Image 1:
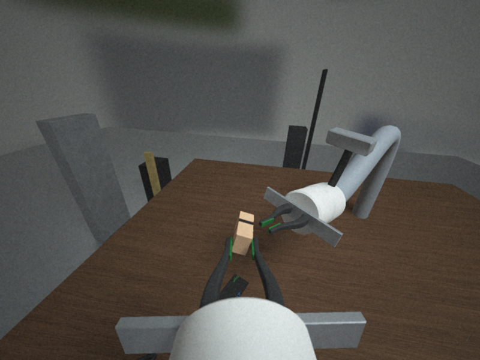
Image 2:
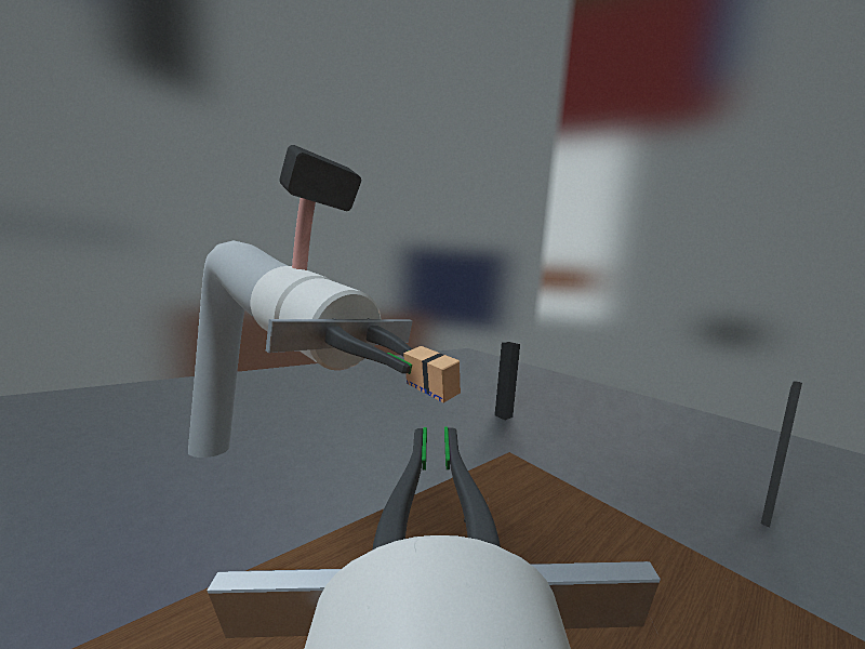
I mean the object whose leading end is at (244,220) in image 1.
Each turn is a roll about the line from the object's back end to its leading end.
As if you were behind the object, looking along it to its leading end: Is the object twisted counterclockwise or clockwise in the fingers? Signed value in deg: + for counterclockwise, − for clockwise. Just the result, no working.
-16.3

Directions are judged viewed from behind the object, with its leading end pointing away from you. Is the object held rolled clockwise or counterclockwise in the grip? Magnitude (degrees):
clockwise, 16.3°
